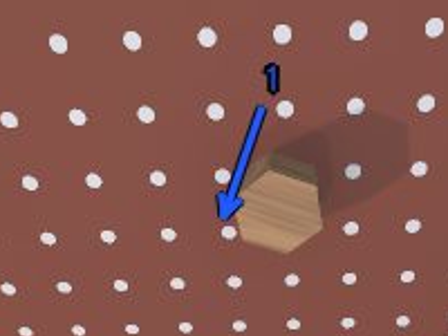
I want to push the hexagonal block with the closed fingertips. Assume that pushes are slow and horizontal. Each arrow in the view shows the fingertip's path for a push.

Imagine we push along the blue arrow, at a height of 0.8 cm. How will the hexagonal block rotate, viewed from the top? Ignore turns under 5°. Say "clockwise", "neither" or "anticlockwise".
anticlockwise
